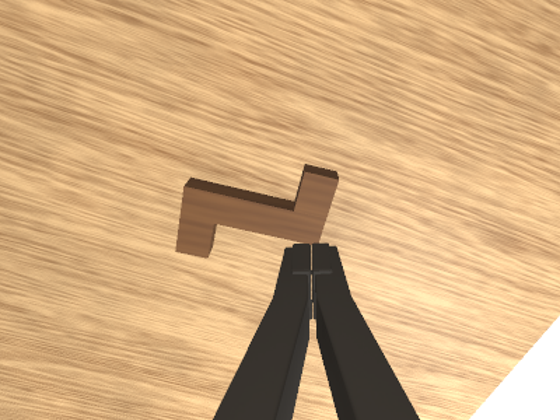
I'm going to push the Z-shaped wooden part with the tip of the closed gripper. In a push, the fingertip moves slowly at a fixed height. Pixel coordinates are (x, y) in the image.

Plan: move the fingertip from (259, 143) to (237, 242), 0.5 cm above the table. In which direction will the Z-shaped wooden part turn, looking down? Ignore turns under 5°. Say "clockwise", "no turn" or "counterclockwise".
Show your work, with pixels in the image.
In the image, it goes mostly down.
The center of mass is at (255, 212).
The push's line passes left of the center of mass.
Pushing down, left of the center of mass, turns it counterclockwise.
Answer: counterclockwise
